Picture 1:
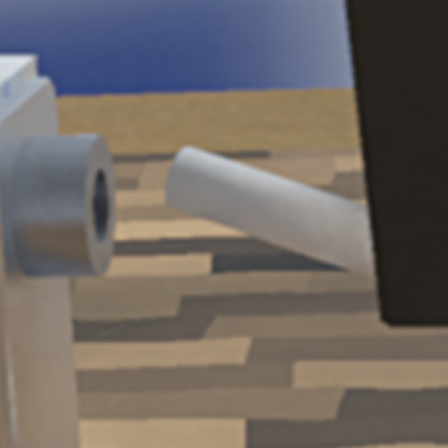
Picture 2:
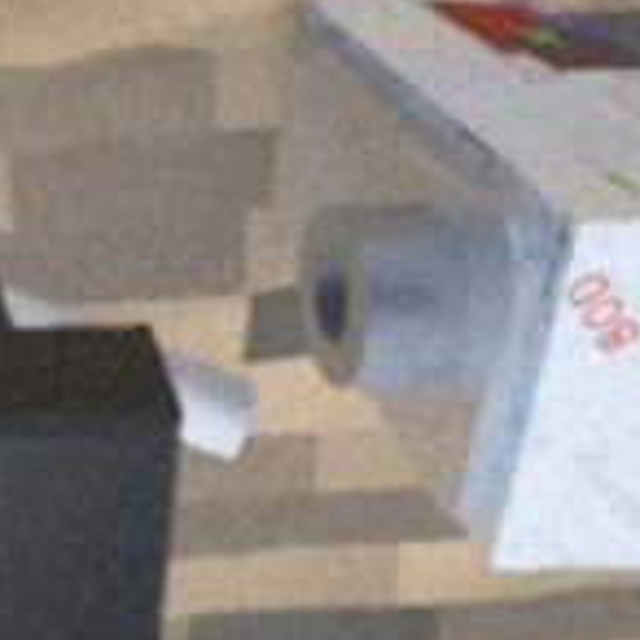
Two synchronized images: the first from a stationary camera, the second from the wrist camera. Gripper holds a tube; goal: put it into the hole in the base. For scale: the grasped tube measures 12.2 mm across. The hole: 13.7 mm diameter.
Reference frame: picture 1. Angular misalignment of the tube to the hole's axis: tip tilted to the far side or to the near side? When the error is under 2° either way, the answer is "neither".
Far side
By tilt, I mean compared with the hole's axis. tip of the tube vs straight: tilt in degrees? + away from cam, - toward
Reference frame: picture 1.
+12°
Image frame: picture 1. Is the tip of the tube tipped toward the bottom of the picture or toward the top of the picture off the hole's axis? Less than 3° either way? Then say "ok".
Up
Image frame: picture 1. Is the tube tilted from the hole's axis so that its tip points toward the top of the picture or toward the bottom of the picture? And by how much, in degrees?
Up, 18°
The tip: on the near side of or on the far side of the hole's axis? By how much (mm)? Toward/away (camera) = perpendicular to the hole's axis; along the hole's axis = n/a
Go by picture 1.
Far side, 21.2 mm
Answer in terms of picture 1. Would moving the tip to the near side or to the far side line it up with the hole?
Near side
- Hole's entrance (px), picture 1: x=101, y=206
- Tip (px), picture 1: x=179, y=177
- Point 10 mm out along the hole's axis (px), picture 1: x=154, y=205
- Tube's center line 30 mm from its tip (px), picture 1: x=320, y=225
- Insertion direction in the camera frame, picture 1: [-0.99, 0.01, 0.14]
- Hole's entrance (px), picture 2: x=330, y=294
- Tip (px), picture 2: x=240, y=419
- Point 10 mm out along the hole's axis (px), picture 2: x=260, y=295
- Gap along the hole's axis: 10.7 mm
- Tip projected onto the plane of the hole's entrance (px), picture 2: x=310, y=418
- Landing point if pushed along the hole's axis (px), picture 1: x=124, y=177
